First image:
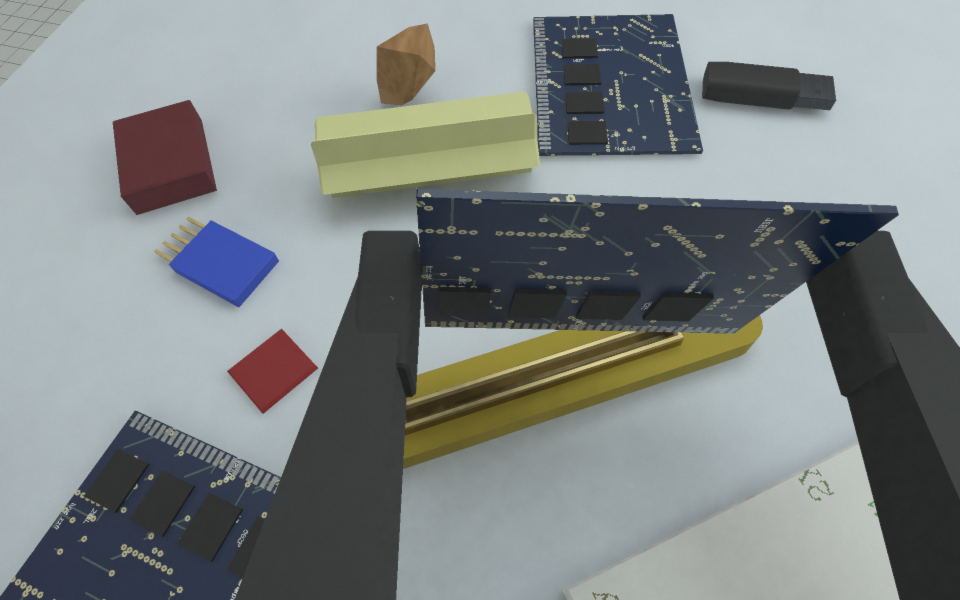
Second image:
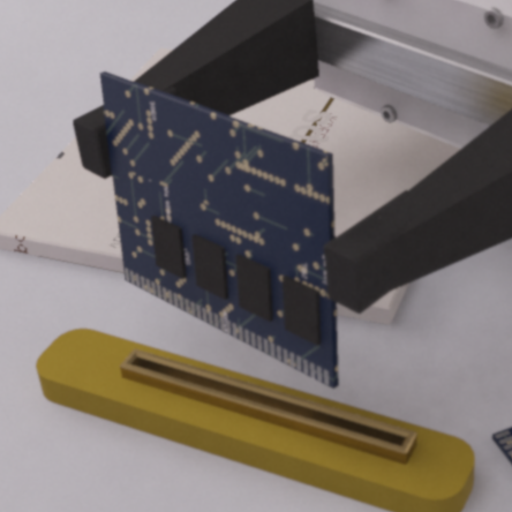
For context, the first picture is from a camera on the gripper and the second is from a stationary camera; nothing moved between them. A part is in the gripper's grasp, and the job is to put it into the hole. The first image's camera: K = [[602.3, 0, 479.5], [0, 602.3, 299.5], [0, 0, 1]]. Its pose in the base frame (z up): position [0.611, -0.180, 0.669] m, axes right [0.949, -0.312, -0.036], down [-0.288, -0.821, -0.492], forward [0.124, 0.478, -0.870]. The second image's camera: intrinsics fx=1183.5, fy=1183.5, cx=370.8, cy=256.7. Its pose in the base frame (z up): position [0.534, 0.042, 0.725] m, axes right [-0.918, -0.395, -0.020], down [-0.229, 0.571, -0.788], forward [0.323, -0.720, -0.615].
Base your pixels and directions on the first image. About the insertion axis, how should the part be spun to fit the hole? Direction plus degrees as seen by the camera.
CCW 18°

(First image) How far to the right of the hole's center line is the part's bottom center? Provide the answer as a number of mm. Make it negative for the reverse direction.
7.0

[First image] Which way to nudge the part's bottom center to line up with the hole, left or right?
left

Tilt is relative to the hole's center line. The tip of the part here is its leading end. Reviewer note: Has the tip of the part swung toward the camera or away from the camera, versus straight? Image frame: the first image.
The tip has swung 6° away from the camera.

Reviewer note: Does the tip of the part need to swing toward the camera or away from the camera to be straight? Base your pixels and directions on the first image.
The tip needs to swing 6° toward the camera.

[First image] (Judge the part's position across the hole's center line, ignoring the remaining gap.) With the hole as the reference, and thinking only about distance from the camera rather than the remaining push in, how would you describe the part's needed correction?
Closer to the camera

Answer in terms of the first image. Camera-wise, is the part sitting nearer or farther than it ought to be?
farther
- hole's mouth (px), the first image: (542, 370)
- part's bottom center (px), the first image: (581, 327)
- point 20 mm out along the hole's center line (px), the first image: (547, 334)
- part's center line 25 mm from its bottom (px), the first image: (610, 281)
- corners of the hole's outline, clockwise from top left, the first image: (402, 409), (669, 323), (674, 333), (405, 420)
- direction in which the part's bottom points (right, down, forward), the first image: [-0.06, 0.38, 0.92]
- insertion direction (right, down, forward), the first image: [0.04, 0.49, 0.87]
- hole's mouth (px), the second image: (262, 397)
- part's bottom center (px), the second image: (224, 330)
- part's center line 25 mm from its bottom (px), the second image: (216, 231)
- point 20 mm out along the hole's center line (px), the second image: (256, 332)
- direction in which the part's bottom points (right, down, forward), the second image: [0.01, 0.88, 0.48]
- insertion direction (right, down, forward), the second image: [0.02, 0.79, 0.61]
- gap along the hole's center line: 18.1 mm
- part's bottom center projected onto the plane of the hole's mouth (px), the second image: (231, 388)
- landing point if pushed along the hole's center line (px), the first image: (573, 360)

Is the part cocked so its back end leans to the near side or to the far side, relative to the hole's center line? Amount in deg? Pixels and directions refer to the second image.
9 degrees to the far side

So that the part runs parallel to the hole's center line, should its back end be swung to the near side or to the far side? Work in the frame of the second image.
near side

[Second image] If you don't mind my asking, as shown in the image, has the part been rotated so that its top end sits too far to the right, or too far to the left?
Its top end sits 2° too far to the right.

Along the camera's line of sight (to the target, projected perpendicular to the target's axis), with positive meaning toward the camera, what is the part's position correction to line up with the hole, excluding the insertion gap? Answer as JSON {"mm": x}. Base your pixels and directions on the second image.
{"mm": 4.4}
